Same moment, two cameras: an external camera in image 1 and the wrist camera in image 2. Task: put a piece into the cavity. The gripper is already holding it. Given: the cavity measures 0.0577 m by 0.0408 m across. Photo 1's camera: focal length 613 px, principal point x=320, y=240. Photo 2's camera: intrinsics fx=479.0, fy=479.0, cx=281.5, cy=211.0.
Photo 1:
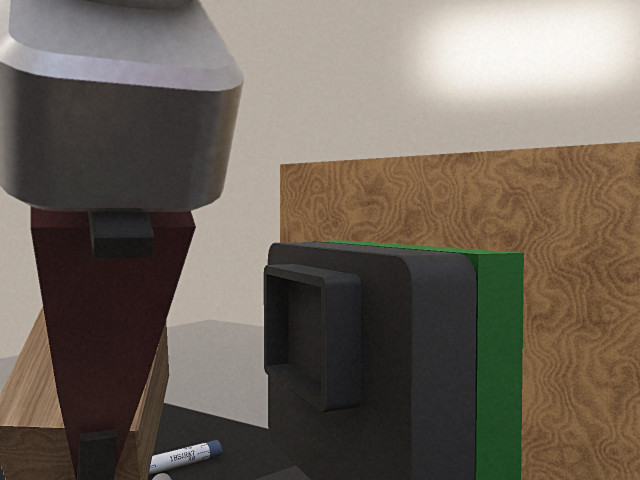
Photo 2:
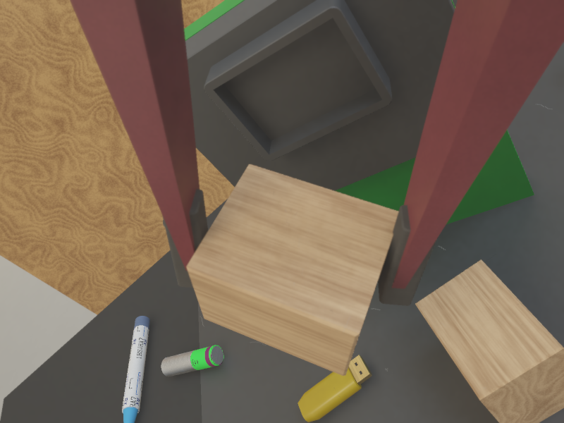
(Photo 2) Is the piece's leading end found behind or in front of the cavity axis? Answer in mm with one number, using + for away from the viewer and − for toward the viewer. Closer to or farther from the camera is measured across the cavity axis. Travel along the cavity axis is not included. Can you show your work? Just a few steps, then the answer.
Photo 2: leading end at x=319, y=217, cavity at x=297, y=94
Photo 1: leading end at x=155, y=398, cavity at x=290, y=330
Let g be the gap along the axis, d the offset away from photo 2's camera, and s the offset to the right in photo 2
s ≈ 12.2 mm
In photo 2 it looks 42.4 mm out along the axis: 0.54 g + 0.84 d - 0.05 s = 42.4
In photo 1 it looks 50.6 mm out along the axis: 0.93 g + 0.27 d - 0.25 s = 50.6
Solving: g = 52.6 mm, d = 17.4 mm
So: 17.4
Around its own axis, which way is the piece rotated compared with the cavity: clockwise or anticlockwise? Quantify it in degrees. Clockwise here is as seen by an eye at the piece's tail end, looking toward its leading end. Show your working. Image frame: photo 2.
Across its leading end, its midline runs from x=254, y=195 to x=388, y=240
Matched to the cavity, that would run from x=268, y=222 to x=382, y=210
So it's rolled about 36° clockwise
So: clockwise, 36°
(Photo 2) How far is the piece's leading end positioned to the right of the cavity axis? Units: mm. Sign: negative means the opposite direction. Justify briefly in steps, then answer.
Leading end at x=319, y=217, cavity at x=297, y=94
Gap along the axis ≈ 52.8 mm
Pushed straight in, it lands at x=323, y=129
Its miss has a component of 28.4 px to the right
Scale that way ≈ 2.33 px/mm
Offset = 28.4 / 2.33 = 12.2 mm
So: 12.2
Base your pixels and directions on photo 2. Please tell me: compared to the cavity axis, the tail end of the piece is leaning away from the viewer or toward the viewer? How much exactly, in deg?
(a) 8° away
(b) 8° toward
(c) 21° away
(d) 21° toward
a
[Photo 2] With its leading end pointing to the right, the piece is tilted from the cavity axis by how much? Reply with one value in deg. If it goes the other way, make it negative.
18
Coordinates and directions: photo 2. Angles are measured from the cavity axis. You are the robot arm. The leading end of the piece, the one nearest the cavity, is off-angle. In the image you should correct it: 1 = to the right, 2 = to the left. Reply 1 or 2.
2
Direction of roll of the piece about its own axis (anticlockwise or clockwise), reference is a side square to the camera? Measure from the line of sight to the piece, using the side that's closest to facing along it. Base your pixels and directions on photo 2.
anticlockwise
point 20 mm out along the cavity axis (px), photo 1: x=242, y=334
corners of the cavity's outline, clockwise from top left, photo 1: x=266, y=273, x=321, y=287, x=320, y=401, x=266, y=365
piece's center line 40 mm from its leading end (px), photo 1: x=42, y=394
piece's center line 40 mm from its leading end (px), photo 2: x=276, y=311
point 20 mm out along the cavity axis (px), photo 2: x=293, y=123
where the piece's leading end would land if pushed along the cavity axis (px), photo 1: x=290, y=383
